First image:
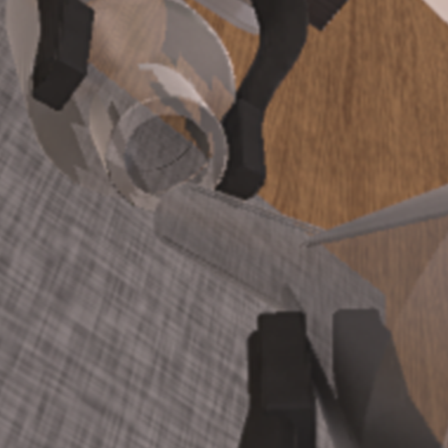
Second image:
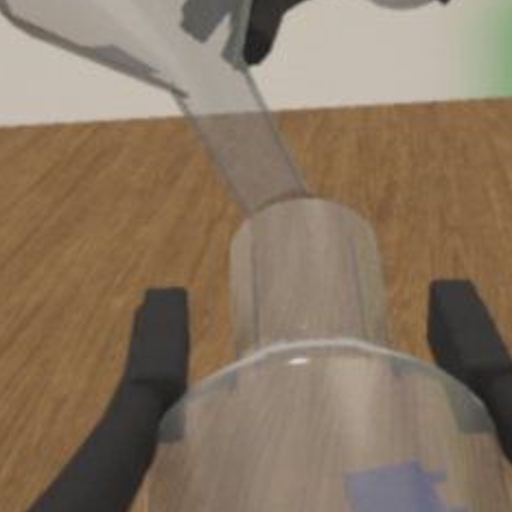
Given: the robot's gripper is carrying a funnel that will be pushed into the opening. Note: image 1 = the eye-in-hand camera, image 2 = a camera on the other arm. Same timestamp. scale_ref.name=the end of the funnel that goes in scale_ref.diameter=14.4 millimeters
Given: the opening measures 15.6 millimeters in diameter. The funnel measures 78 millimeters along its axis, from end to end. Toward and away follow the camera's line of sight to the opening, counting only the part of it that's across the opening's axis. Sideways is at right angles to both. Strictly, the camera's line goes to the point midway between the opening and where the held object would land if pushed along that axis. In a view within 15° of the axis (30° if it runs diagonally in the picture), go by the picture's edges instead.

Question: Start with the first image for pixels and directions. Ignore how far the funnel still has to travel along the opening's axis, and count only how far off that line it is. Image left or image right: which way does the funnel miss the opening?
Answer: Image left
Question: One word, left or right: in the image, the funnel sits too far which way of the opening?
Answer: left
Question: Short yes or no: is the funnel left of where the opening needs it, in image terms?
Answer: Yes
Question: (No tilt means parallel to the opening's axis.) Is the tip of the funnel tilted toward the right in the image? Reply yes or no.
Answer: no
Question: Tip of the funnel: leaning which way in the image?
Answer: Left
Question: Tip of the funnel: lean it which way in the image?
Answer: Right
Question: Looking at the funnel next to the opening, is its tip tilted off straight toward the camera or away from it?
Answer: Its tip is tilted off toward the camera.
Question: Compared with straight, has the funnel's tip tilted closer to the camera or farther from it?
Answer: Closer to the camera.
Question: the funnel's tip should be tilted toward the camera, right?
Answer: no
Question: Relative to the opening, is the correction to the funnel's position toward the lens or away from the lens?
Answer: Toward the lens
